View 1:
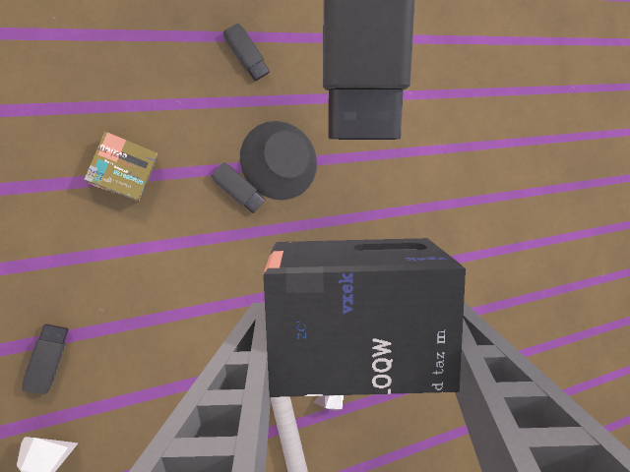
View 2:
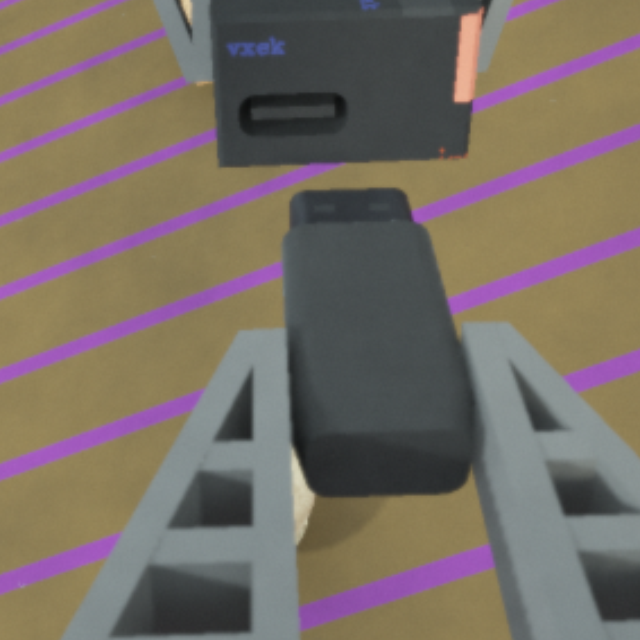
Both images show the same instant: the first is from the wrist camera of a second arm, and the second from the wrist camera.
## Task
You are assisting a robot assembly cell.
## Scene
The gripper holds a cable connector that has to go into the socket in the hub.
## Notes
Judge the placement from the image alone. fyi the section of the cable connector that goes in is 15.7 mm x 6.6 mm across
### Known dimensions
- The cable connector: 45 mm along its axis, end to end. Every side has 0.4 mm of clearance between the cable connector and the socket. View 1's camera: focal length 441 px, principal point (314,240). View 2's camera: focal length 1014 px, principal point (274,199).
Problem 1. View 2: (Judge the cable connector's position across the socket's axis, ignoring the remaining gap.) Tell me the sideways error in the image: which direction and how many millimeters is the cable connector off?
Right, 5.7 mm
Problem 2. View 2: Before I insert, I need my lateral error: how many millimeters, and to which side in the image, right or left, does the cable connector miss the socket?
5.7 mm, right
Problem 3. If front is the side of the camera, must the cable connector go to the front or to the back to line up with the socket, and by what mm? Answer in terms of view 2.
To the front, 1.7 mm.
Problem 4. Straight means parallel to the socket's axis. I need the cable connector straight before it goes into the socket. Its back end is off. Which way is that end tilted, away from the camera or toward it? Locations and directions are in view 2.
Toward the camera.
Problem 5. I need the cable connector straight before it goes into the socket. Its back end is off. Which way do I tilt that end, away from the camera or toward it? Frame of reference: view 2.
Away from the camera.
